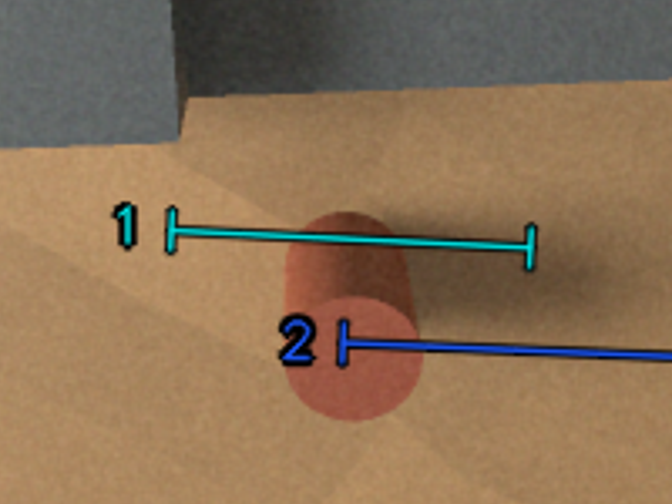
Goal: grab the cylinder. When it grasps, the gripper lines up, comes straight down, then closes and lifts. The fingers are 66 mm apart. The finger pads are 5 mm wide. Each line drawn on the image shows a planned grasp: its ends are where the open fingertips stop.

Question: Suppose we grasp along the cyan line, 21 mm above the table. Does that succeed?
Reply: No
